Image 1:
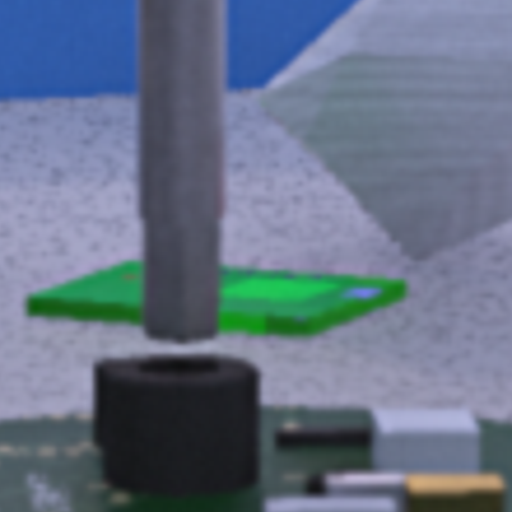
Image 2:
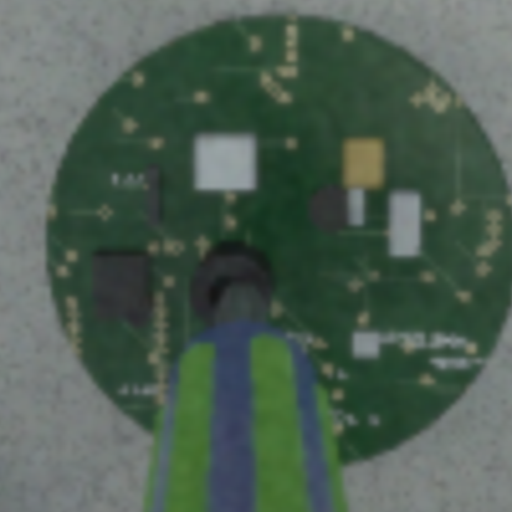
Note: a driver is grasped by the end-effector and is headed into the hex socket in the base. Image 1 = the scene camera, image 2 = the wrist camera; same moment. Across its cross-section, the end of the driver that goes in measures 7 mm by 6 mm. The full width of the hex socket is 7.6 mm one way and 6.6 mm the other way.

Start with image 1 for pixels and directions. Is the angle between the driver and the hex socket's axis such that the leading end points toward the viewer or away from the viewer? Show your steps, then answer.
If it were straight, the driver would be seen about 79° from end-on
It's seen about 75° from end-on
Its back end leans 79 - 75 = 4° toward the viewer, so its leading end points away from the viewer
So: Away
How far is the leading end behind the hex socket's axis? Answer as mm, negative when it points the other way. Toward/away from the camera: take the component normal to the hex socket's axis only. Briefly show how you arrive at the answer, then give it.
Image 1: leading end at (180, 334), hex socket at (180, 367)
Image 2: leading end at (241, 302), hex socket at (229, 295)
Let g be the gap along the axis, d the offset away from image 1's camera, and s the offset to the right in image 1
s ≈ 0.1 mm
In image 1 it looks 2.7 mm out along the axis: 0.98 g + 0.19 d = 2.7
In image 2 it looks 2.0 mm across the axis (right is positive): -0.98 d - 0.22 s = 2.0
Solving: g = 3.2 mm, d = -2.1 mm
So: -2.1
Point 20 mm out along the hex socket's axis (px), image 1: (178, 122)
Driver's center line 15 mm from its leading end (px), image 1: (181, 153)
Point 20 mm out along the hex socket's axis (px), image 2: (217, 338)
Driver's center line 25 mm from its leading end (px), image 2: (242, 358)
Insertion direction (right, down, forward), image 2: [0.08, -0.19, 0.98]
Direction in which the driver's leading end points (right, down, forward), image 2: [-0.01, -0.19, 0.98]
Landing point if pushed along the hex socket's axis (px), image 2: (243, 295)
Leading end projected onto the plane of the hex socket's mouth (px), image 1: (180, 372)
